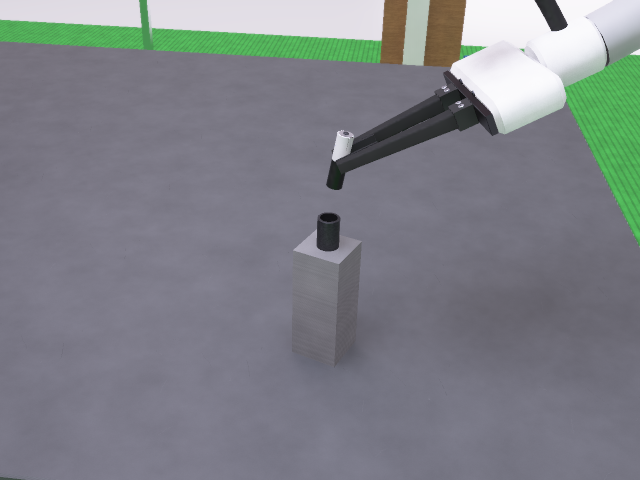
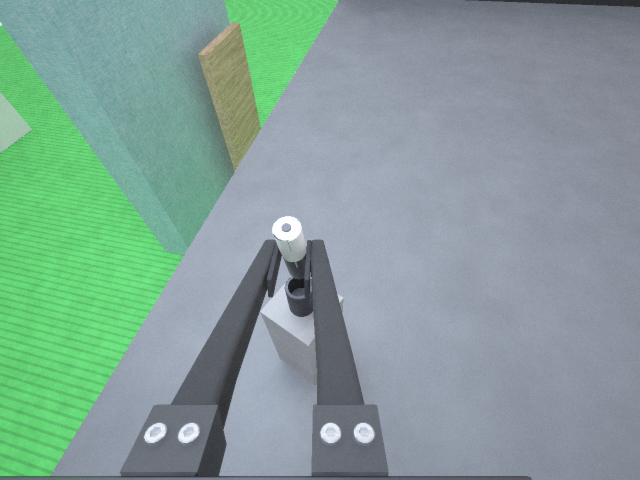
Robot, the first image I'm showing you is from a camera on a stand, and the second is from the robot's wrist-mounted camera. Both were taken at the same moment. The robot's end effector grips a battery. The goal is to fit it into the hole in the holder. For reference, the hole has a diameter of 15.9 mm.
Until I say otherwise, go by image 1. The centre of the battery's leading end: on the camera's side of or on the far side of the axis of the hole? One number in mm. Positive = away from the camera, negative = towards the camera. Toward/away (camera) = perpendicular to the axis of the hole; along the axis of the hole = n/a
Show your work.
Image 1: tip at (334, 186), hole at (328, 217)
Image 2: tip at (300, 268), hole at (299, 286)
Let g be the gap along the axis, d the offset away from image 1's camera, and s the offset to the right in image 1
s ≈ 3.5 mm
In image 1 it looks 27.4 mm out along the axis: 0.88 g + 0.48 d = 27.4
In image 2 it looks 2.4 mm across the axis (right is positive): 0.94 d - 0.34 s = 2.4
Solving: g = 29.1 mm, d = 3.8 mm
Answer: 3.8

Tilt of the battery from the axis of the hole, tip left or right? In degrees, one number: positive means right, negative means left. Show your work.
Tip at (334, 186)
50 mm back along its center line: (345, 134)
If it were straight, that would be at (336, 132)
The difference has a component of 9.8 px right
At about 1.19 px/mm, that's 9.8 / 1.19 = 8.2 mm
Its upper end leans asin(8.2 / 50) = 9° that way, so its tip points left
Answer: -9

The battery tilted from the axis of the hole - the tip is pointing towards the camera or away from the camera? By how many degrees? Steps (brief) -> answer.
If it were straight, the battery would be seen about 64° from end-on
It's seen about 63° from end-on
Its upper end leans 64 - 63 = 1° towards the camera, so its tip points away from the camera
Answer: away, 1 deg
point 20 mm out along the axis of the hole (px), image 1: (329, 197)
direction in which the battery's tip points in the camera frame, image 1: [-0.19, 0.83, 0.52]
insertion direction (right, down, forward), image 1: [-0.02, 0.86, 0.51]
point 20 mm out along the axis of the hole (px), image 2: (296, 271)
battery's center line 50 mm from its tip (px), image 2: (286, 228)
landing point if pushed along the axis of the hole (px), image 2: (303, 291)
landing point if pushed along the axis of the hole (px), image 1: (332, 215)

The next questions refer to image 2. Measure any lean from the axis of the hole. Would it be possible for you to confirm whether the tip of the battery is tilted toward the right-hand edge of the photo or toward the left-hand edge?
It is tilted toward the right-hand edge.
